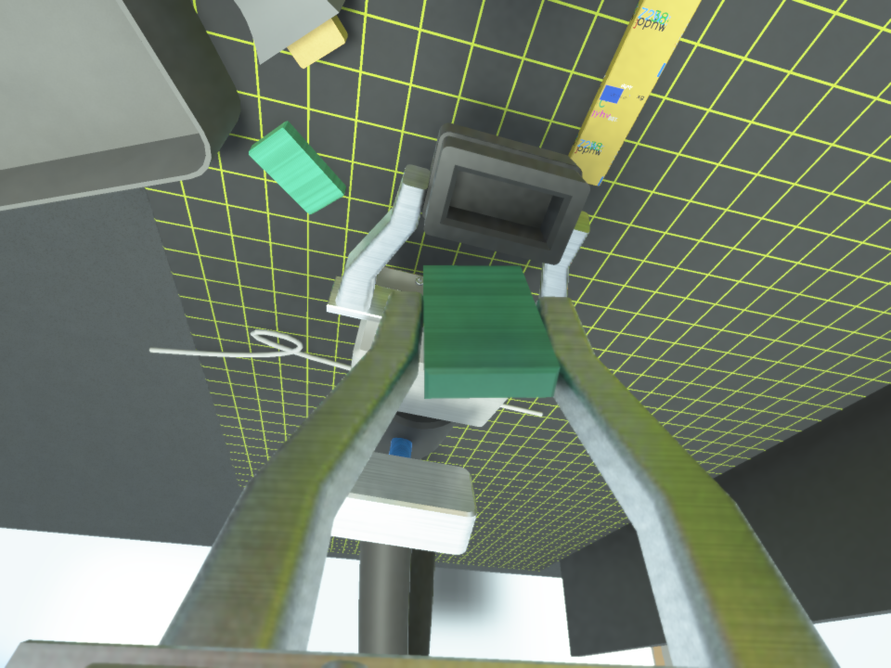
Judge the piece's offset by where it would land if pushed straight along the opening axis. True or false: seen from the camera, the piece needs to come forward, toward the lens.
True
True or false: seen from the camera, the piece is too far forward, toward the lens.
False
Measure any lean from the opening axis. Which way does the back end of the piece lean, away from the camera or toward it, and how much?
Away from the camera, 2 degrees.
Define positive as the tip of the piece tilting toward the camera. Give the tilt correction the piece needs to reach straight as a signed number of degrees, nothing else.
-2
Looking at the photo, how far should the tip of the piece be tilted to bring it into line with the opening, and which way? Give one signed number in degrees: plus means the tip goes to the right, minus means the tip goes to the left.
2°
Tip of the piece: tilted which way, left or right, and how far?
2° to the left
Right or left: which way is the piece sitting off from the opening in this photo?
left
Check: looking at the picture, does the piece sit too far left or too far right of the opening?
Too far left
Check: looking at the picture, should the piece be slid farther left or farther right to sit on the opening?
Farther right
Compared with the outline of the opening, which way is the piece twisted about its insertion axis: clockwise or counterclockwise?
It's twisted counterclockwise.
